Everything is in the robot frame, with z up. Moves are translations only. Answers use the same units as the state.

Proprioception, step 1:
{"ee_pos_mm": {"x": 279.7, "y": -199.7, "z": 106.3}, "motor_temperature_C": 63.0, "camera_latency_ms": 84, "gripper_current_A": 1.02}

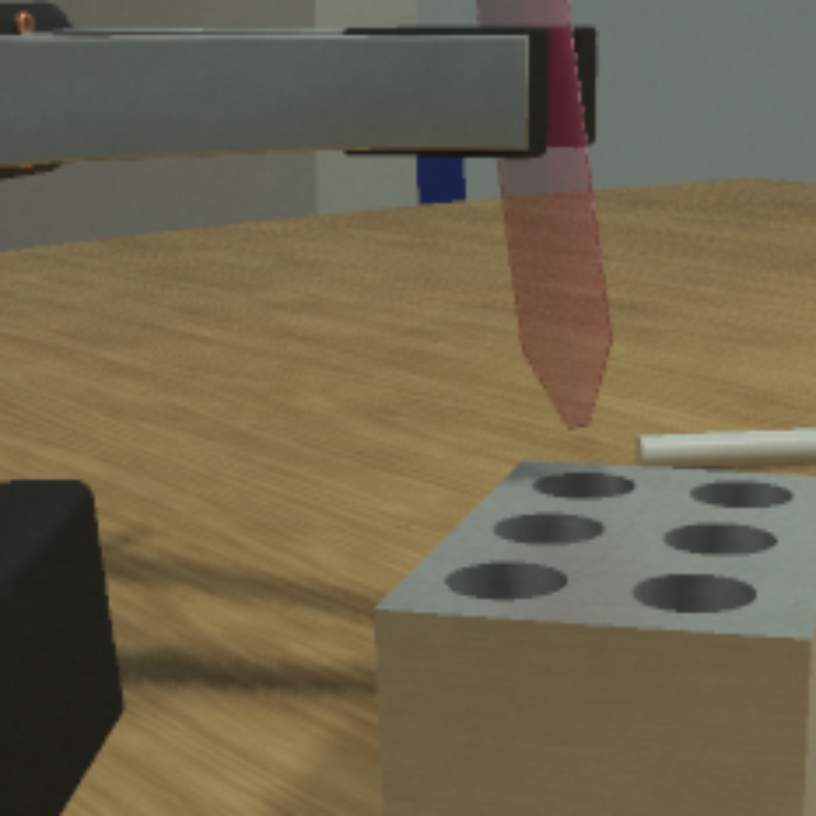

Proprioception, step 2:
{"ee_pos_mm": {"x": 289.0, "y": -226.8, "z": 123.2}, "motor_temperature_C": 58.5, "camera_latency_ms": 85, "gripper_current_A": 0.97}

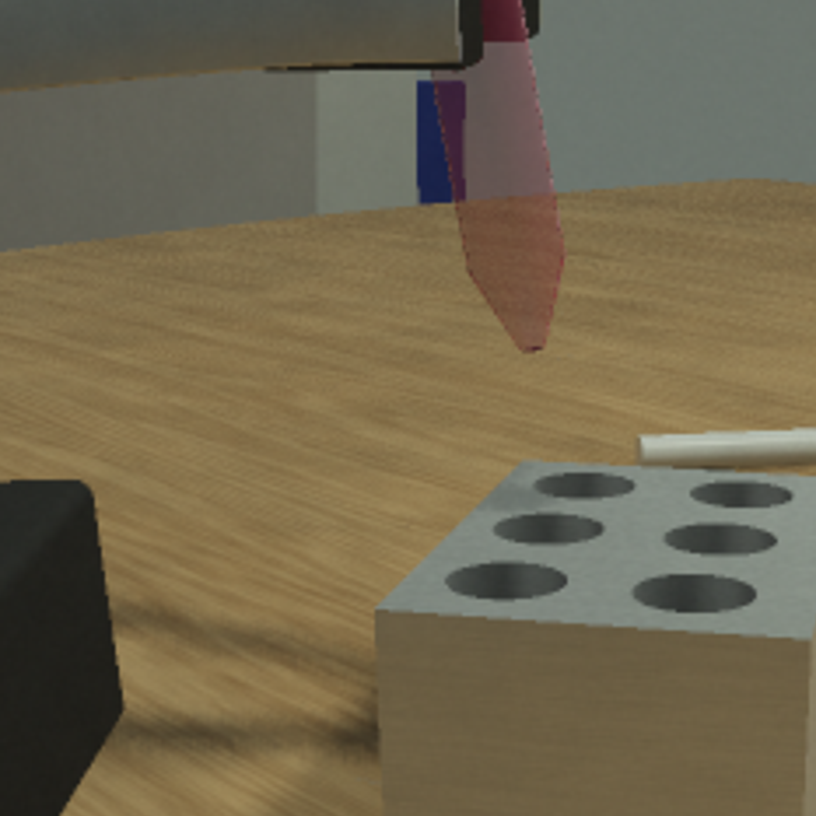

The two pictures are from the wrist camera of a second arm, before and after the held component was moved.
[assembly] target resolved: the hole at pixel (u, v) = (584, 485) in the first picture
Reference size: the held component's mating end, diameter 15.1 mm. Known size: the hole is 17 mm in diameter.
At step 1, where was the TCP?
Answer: {"x": 279.7, "y": -199.7, "z": 106.3}
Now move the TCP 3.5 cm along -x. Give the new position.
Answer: {"x": 254.0, "y": -226.8, "z": 123.2}
